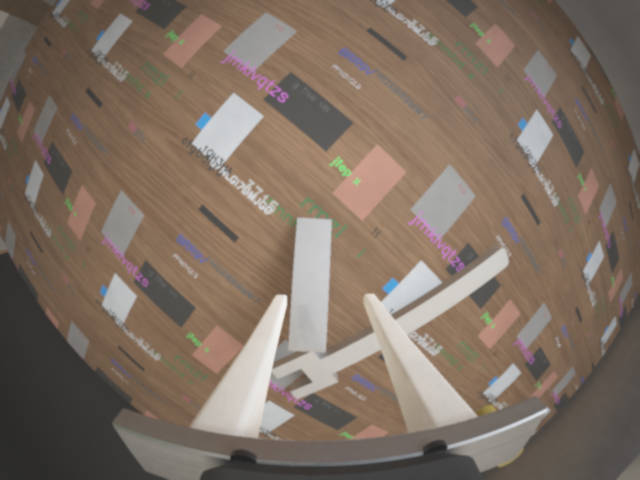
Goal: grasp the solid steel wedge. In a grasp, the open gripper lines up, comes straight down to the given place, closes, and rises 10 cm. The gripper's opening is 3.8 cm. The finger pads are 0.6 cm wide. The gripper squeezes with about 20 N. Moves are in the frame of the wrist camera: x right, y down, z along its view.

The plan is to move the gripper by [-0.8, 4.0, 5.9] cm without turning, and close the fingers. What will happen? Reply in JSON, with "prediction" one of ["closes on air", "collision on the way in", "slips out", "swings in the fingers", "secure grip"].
{"prediction": "closes on air"}

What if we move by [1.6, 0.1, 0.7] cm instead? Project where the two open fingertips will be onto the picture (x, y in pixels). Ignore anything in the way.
[319, 297] and [390, 295]

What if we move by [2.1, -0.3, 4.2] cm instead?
[327, 280] and [385, 279]

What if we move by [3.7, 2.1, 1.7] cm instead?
[356, 328] and [418, 324]

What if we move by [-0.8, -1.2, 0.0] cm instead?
[269, 275] and [346, 275]
